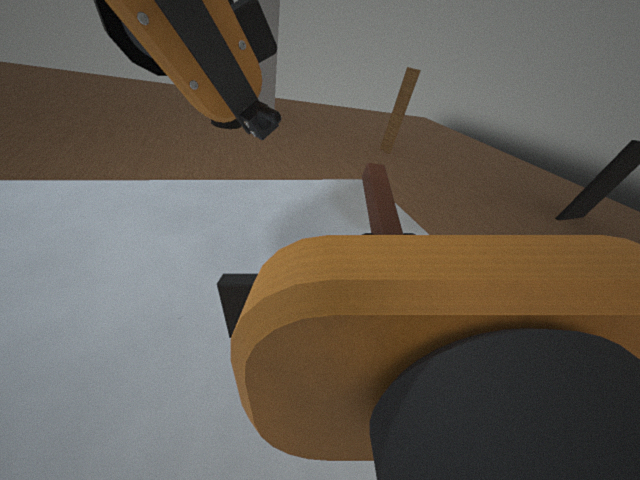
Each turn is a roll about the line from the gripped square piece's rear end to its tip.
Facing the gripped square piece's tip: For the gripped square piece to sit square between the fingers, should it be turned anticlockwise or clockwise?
clockwise
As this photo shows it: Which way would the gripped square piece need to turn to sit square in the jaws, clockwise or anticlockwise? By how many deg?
9 deg anticlockwise
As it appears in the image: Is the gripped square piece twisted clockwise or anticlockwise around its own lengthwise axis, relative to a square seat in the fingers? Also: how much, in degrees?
9 deg clockwise
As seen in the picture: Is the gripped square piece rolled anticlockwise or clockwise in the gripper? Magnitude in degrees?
9 deg clockwise
